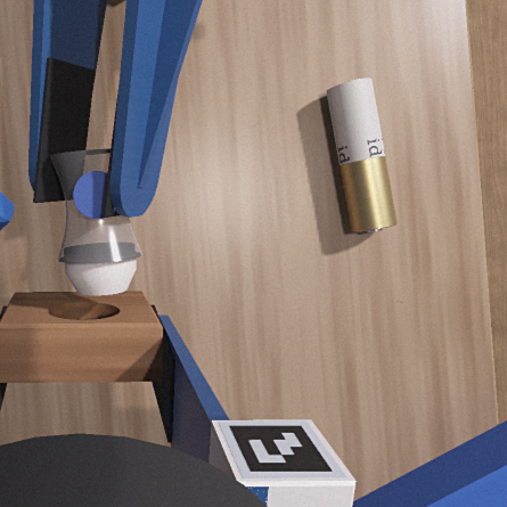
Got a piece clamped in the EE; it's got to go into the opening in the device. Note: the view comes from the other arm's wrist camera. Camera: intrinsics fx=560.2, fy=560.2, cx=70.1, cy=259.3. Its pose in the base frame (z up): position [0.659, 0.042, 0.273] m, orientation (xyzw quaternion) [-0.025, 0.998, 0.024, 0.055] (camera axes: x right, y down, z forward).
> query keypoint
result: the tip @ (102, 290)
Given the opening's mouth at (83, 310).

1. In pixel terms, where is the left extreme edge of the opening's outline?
(46, 310)
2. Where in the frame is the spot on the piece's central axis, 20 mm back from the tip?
(97, 220)
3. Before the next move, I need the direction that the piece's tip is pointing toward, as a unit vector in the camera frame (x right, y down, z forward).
[0.07, 0.99, 0.13]
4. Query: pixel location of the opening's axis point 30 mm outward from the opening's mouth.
(82, 206)
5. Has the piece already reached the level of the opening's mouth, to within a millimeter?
no
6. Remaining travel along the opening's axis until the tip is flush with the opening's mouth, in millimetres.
6.0 mm
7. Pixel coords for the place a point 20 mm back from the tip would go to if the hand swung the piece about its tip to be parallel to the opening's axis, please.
(101, 220)
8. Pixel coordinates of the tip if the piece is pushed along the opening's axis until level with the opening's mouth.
(102, 310)
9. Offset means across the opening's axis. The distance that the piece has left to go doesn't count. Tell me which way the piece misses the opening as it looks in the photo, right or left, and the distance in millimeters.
Right, 5.5 millimeters
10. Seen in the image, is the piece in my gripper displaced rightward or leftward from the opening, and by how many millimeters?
Rightward, 5.5 mm
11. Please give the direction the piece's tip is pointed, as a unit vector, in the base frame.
[-0.11, 0.99, -0.09]
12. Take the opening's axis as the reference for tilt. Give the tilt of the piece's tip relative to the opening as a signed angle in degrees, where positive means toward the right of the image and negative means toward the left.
+4°
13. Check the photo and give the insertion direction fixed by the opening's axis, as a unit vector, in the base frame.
[-0.05, 0.99, -0.11]
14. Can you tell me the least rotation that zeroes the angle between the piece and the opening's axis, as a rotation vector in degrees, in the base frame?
[-1, 0, -4]
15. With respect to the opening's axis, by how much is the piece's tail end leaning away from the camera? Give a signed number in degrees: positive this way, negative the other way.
1
